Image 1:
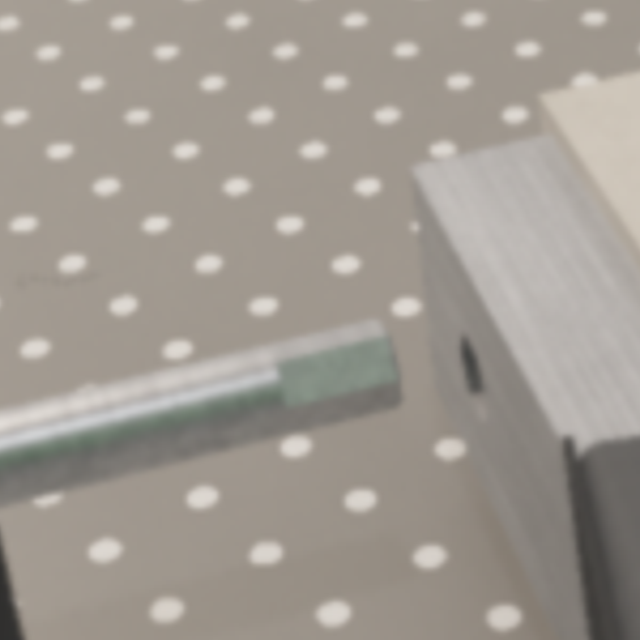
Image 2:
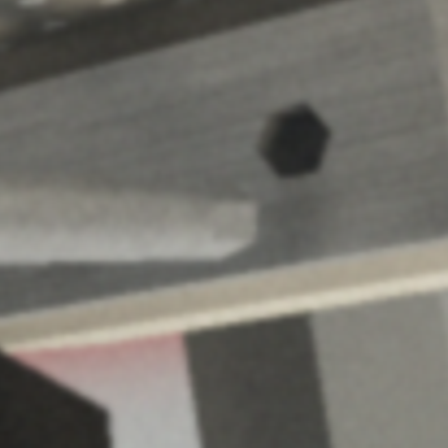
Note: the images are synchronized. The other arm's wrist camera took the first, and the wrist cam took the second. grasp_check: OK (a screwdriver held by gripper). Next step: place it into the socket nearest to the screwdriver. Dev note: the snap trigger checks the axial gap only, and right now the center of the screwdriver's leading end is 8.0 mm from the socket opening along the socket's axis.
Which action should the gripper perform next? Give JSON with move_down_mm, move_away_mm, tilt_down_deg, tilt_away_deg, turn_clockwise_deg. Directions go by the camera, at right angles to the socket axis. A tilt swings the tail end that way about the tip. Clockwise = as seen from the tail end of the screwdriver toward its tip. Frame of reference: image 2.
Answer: {"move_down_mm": -8.2, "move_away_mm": -2.8, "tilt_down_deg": 0, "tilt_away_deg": 0, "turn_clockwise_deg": 14}
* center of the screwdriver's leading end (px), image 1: (392, 362)
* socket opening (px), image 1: (473, 376)
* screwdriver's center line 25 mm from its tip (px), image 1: (100, 434)
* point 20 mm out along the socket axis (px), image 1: (253, 432)
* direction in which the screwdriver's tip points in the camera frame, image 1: [0.95, -0.21, 0.22]
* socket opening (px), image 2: (293, 140)
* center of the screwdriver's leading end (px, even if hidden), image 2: (227, 219)
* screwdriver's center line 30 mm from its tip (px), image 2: (70, 217)
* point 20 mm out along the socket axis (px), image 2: (199, 134)
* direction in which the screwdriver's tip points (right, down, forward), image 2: [0.64, -0.01, 0.77]
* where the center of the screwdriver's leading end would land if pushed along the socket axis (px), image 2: (263, 219)
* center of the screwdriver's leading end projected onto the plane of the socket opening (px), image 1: (482, 339)
